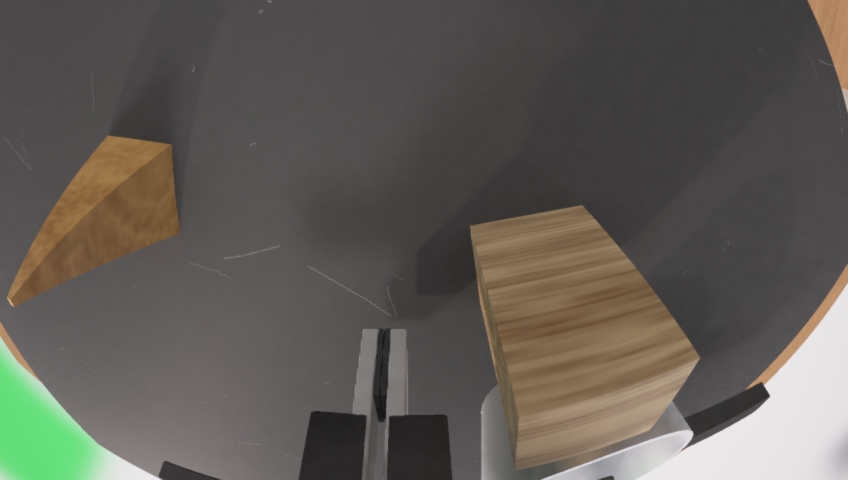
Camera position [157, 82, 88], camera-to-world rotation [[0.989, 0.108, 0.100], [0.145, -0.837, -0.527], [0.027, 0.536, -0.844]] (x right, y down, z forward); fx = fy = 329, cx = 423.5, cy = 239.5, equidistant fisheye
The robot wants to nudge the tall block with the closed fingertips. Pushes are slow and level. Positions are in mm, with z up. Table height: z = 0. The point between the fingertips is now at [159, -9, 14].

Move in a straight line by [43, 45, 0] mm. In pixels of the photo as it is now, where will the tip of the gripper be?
[547, 253]

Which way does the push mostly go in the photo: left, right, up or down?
right

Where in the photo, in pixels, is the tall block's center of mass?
[560, 324]

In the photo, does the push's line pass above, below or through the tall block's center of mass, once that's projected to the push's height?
Above it

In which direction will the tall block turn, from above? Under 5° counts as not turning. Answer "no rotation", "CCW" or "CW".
CW
